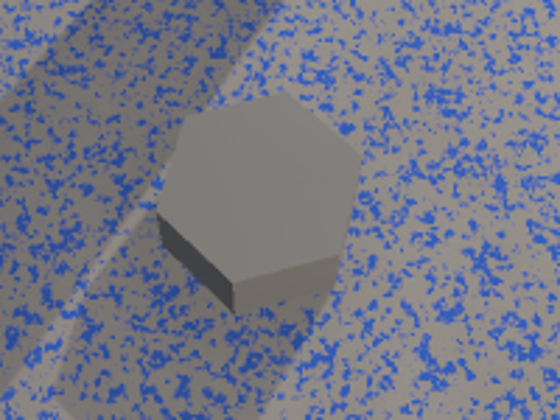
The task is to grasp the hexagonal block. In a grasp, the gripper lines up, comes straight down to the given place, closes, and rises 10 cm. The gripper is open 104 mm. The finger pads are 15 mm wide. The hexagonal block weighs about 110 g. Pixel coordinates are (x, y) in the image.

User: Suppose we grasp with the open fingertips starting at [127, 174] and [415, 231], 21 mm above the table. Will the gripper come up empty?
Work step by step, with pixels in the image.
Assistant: Way in: clear.
The fingers overlap it by 12 mm from their tips.
Width at the pads: 64 mm
Once gripped, the pads press on it head-on.
Weight: about 110 g
Center of mass: [260, 202], 2 mm horizontally from the middle of where it's gripped
The pads can hold that.
Answer: No.
